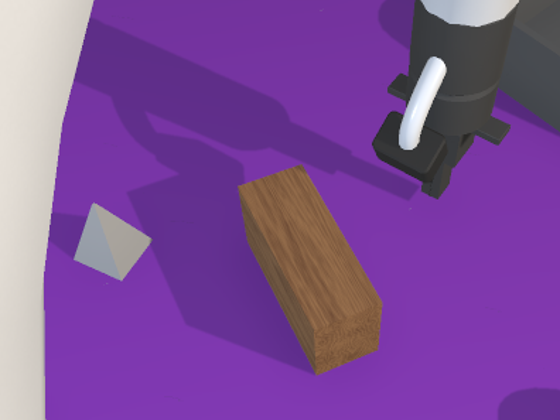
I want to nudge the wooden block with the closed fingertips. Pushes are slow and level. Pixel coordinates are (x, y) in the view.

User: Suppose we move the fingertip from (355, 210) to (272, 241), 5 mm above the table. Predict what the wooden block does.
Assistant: It slides, and turns counterclockwise by about 30° (seen from above).
